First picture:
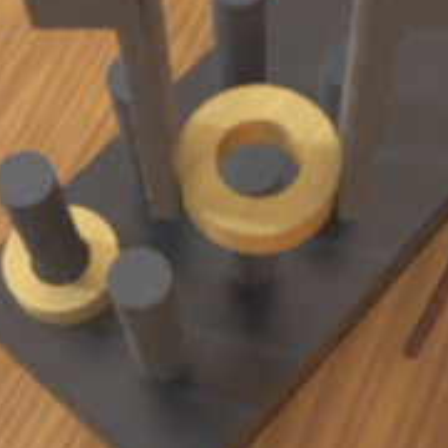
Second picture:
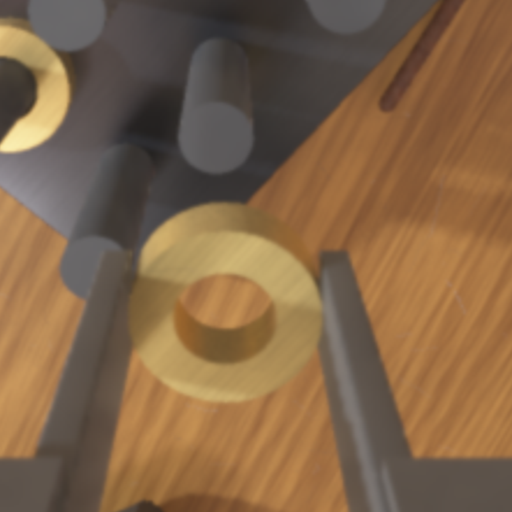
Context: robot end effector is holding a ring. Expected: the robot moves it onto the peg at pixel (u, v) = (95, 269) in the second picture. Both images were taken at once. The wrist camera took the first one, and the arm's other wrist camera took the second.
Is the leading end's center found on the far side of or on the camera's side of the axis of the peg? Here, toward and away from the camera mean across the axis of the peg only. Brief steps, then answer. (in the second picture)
The second picture: leading end at (225, 285), peg at (95, 269)
The first picture: leading end at (259, 180), peg at (138, 277)
Let g be the gap along the axis, d the offset away from the second picture's camera, and s the offset to the right in the second picture
s ≈ 24.8 mm
In the second picture it looks -3.6 mm out along the axis: 0.46 g + 0.88 d - 0.12 s = -3.6
In the first picture it looks 11.8 mm out along the axis: 0.39 g - 0.81 d - 0.44 s = 11.8
Solving: g = 27.2 mm, d = -14.9 mm
Answer: Camera's side
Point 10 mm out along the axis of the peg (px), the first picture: (133, 259)
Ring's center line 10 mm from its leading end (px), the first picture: (258, 159)
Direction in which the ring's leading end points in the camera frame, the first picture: [0.01, 0.37, 0.93]
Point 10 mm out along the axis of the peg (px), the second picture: (88, 292)
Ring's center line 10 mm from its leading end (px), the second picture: (225, 317)
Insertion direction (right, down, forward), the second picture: [0.00, -0.27, 0.96]
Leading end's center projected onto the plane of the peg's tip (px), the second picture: (226, 223)
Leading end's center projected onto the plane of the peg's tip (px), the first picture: (259, 235)
